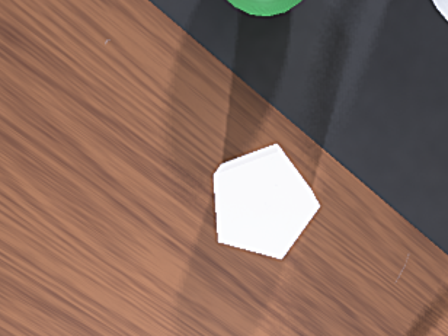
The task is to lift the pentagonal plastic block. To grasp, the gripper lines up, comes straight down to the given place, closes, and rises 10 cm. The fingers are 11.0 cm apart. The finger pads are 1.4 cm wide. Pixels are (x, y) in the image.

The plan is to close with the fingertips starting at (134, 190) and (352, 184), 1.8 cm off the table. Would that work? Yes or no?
Yes
